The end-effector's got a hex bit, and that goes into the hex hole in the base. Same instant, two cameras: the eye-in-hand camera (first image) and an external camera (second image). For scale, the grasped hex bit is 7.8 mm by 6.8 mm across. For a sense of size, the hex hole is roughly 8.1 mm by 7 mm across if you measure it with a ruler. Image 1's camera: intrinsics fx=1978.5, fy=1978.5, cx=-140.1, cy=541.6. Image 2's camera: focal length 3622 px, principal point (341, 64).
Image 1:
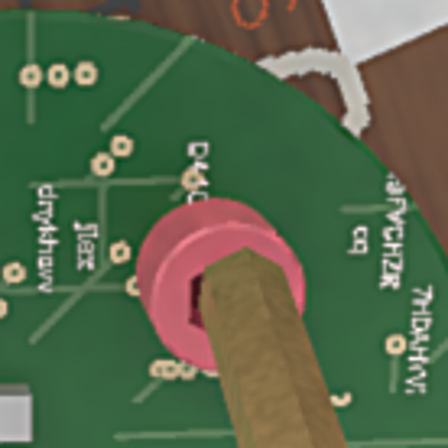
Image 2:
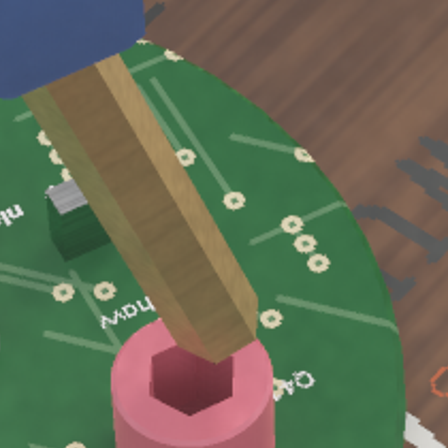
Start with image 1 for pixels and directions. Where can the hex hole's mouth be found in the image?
(228, 299)

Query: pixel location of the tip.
(239, 283)

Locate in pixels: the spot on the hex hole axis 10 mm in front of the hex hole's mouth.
(249, 330)

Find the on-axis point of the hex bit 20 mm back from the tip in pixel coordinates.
(281, 413)

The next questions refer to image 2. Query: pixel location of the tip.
(219, 324)

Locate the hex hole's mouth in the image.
(191, 376)

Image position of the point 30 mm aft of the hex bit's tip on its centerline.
(115, 150)

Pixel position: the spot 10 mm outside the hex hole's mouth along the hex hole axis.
(187, 308)

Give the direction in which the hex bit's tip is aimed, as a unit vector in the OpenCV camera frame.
[0.24, 0.51, 0.83]

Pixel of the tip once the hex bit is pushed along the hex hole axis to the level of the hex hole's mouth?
(221, 361)

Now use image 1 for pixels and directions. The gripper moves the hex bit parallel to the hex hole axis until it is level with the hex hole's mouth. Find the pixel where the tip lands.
(228, 268)

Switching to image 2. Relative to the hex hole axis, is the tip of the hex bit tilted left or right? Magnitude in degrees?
right, 14°

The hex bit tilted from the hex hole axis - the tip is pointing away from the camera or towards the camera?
away

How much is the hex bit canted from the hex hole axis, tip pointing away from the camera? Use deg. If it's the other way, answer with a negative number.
+7

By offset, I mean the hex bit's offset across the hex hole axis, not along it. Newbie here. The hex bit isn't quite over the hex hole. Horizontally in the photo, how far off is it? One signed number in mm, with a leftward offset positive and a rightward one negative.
-2.6 mm

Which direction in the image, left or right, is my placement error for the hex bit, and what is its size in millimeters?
Right, 2.6 mm

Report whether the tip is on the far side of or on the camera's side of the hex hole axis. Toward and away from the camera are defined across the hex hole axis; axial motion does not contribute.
far side
